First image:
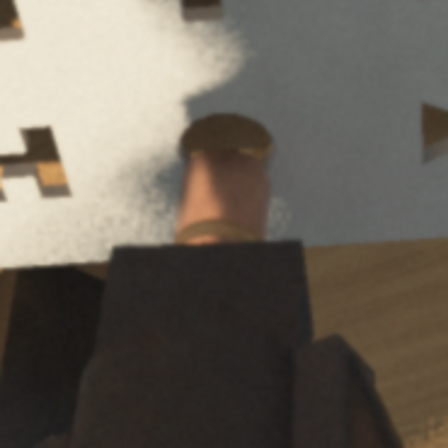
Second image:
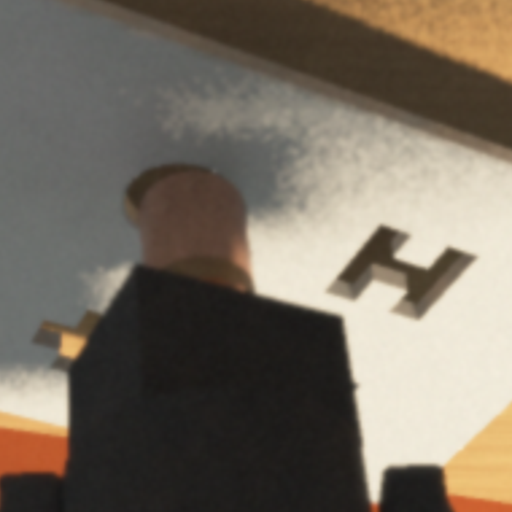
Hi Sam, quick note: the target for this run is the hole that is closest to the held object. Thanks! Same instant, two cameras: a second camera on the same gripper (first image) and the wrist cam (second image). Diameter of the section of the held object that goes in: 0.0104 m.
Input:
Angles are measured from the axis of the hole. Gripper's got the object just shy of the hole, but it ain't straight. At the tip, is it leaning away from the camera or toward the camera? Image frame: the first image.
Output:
Toward
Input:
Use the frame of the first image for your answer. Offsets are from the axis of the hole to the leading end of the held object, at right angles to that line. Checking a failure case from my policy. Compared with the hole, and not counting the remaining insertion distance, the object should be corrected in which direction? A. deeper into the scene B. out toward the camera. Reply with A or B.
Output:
B
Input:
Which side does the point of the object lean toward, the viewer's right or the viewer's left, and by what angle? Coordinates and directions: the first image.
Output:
The viewer's right, 3°
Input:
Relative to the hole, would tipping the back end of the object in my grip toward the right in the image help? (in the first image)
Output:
Yes
